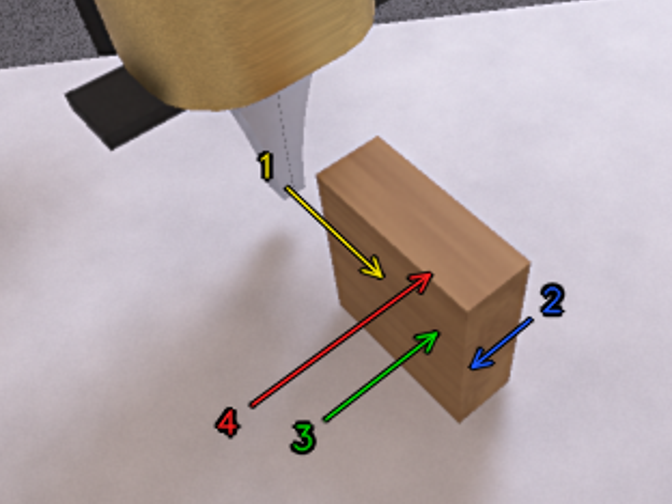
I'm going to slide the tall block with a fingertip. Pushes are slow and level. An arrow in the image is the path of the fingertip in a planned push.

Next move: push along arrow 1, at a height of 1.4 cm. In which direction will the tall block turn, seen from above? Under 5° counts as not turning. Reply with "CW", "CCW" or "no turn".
no turn
